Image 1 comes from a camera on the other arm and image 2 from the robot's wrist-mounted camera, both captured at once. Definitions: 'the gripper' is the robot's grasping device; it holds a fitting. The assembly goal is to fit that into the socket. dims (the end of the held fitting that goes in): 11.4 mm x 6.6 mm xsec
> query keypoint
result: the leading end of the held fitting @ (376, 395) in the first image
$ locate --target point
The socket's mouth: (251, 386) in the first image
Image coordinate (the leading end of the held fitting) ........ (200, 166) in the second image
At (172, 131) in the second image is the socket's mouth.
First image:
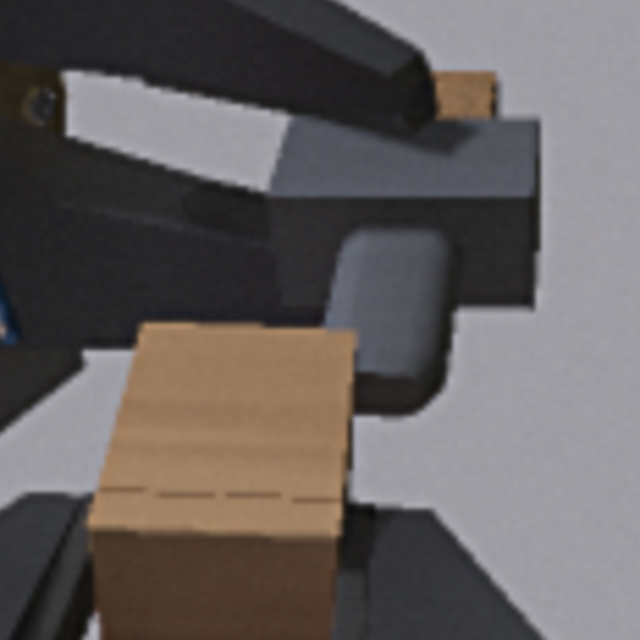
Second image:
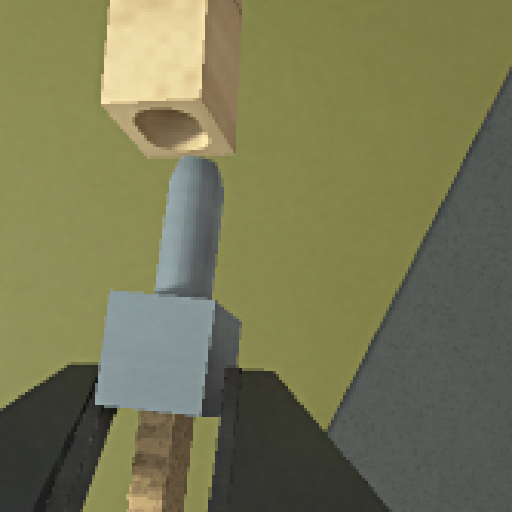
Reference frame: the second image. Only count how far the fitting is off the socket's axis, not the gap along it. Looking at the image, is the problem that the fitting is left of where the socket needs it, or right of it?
It's right of it.
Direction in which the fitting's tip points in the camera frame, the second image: [0.11, -0.98, 0.14]
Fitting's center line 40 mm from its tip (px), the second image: (162, 462)
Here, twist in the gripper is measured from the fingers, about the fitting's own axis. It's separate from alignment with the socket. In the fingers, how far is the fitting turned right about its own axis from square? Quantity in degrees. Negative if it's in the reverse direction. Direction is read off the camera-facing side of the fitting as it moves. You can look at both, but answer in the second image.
-6
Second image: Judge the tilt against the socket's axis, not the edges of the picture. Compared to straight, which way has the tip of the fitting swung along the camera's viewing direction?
Toward the camera
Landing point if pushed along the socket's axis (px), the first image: (376, 399)
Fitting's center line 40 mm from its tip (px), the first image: (424, 135)
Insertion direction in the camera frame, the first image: [-0.02, 0.60, -0.80]
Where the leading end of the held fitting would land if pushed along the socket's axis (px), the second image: (200, 161)
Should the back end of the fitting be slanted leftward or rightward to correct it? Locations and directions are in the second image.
It should be slanted rightward.
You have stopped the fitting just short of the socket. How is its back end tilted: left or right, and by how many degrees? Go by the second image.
Left, 4°
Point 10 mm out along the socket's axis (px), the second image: (167, 206)
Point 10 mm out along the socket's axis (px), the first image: (262, 318)
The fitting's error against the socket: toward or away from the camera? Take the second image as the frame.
Away
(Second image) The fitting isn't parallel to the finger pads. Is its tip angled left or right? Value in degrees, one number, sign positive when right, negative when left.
4
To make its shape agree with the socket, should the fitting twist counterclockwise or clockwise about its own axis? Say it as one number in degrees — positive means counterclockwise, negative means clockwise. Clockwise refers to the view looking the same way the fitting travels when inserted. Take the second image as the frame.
6
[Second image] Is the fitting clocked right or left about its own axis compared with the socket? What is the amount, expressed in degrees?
Right, 6 degrees
